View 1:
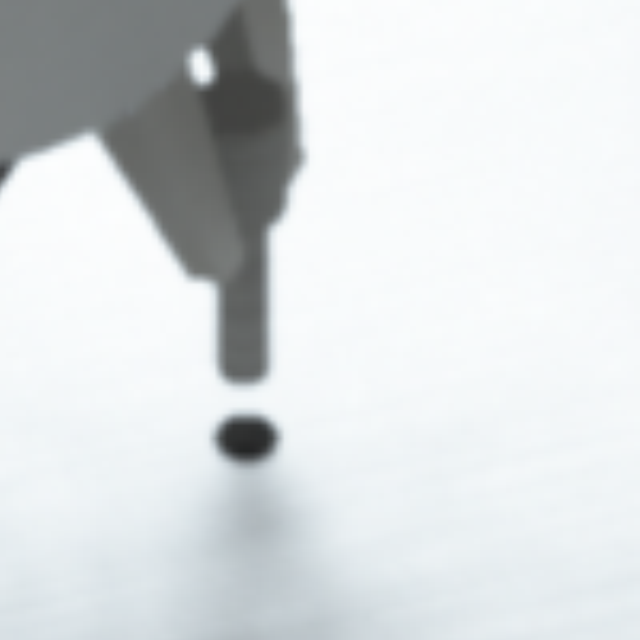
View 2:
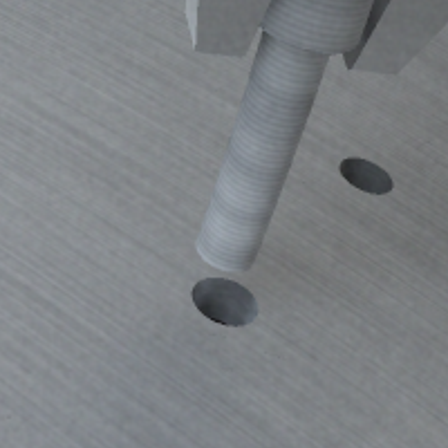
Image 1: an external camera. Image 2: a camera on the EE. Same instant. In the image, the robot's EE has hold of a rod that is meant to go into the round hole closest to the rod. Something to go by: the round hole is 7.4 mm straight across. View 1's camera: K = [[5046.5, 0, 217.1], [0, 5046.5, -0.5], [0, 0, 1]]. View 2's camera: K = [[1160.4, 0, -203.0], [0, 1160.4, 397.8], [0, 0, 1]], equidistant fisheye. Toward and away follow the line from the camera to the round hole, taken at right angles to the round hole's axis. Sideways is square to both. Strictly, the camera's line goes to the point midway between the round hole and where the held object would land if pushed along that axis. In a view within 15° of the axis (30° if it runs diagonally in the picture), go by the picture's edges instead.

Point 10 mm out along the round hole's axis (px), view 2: (251, 228)
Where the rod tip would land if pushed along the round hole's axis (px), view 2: (204, 310)
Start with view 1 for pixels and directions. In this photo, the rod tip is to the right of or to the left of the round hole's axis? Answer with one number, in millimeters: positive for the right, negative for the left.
0
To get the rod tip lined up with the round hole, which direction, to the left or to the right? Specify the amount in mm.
0 mm
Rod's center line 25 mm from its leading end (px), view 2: (298, 36)
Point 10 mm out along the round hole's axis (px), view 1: (246, 378)
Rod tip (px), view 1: (244, 366)
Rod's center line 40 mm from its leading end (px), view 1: (239, 113)
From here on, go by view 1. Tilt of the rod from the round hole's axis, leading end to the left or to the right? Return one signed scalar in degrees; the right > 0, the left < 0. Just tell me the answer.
1
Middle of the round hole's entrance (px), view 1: (246, 437)
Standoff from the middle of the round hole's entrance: 8 mm
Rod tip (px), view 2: (225, 251)
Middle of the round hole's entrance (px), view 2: (225, 301)
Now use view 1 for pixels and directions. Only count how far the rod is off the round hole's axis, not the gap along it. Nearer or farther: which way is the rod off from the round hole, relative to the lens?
Farther
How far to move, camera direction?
3 mm toward the camera.
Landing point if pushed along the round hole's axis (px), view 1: (244, 414)
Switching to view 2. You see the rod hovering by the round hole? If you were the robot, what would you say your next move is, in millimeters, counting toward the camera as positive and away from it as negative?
-3 mm
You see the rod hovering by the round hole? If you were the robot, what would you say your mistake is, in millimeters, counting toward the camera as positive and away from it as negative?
+3 mm
